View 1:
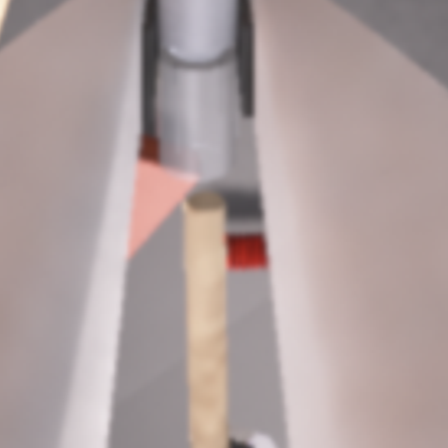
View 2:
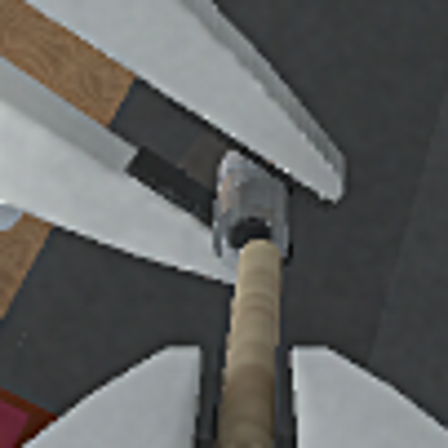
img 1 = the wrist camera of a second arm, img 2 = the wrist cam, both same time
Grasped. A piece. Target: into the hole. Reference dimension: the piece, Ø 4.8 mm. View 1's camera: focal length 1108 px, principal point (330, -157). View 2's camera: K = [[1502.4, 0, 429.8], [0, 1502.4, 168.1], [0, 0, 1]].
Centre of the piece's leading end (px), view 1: (203, 201)
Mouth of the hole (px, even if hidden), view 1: (198, 159)
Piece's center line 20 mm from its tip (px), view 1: (207, 345)
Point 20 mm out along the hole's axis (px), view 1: (198, 304)
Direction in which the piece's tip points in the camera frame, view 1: [0.01, -0.97, -0.24]
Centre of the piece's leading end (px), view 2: (260, 259)
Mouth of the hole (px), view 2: (251, 239)
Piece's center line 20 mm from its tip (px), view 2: (254, 326)
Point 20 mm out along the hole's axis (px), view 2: (248, 309)
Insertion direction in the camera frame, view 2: [-0.10, -0.32, 0.94]
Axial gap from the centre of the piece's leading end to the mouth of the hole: 6 mm
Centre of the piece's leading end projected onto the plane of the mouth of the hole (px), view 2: (261, 239)
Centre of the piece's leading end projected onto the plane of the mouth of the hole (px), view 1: (203, 155)

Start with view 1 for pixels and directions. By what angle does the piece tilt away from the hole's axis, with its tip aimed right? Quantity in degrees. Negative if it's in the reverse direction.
-1

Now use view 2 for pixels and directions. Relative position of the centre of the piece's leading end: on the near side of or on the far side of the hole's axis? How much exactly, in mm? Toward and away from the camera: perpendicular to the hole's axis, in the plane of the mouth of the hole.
0 mm
